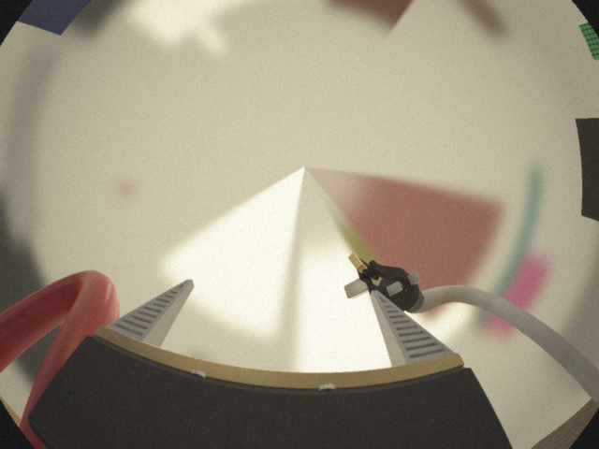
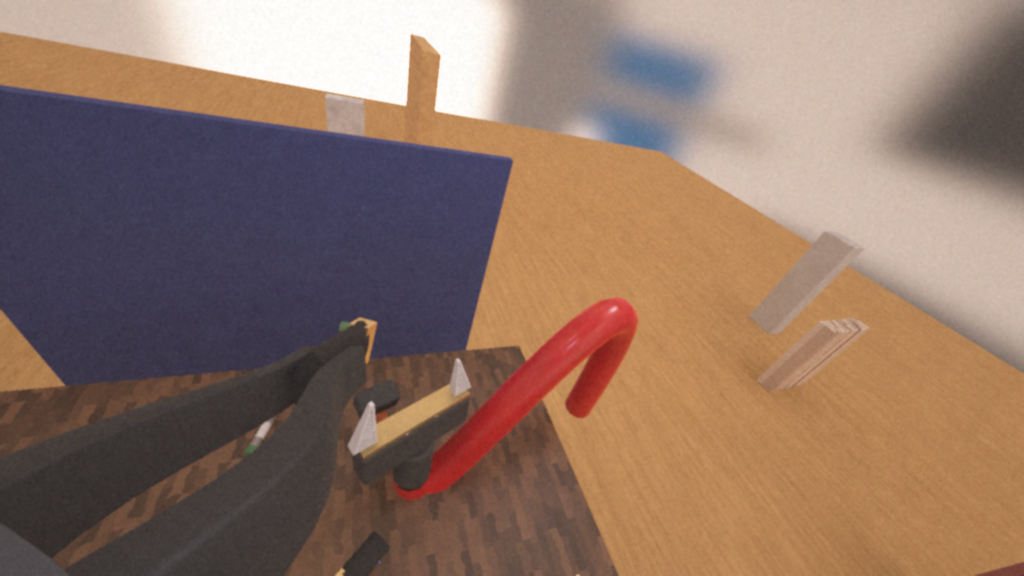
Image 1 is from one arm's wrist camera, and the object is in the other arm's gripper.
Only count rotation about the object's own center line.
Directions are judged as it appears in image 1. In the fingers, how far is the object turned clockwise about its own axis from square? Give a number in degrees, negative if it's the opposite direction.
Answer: -16
